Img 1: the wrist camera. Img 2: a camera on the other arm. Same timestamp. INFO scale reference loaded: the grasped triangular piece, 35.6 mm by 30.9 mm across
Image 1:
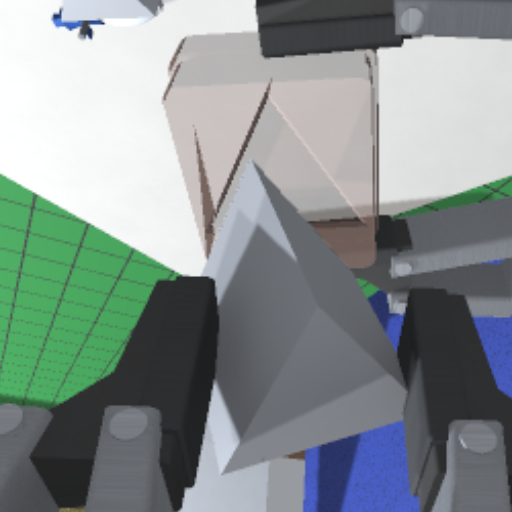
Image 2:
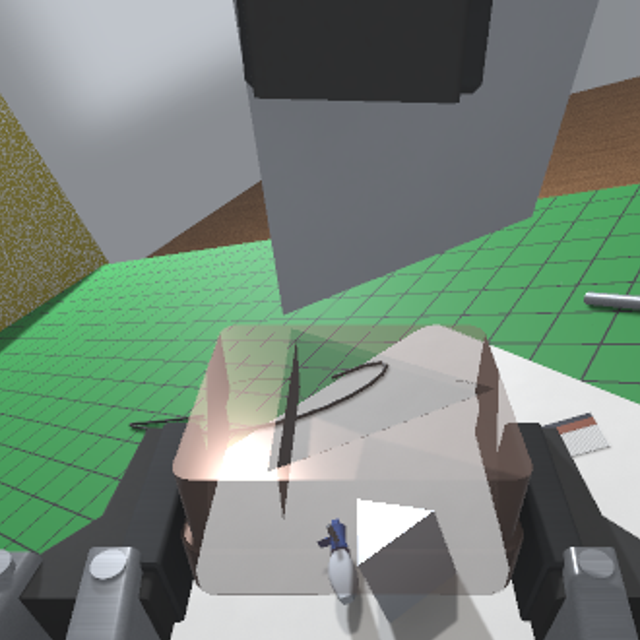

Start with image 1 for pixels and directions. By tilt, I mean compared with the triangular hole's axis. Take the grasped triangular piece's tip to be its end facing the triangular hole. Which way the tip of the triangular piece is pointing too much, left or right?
It points too much to the left.

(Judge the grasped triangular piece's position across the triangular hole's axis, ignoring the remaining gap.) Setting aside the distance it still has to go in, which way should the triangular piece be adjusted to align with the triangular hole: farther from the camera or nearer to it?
Farther

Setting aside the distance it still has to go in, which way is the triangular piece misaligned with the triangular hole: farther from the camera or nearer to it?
Nearer

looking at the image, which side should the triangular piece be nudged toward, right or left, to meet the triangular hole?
right

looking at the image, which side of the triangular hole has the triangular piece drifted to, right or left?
left

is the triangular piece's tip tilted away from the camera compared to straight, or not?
yes

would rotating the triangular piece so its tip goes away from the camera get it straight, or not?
no
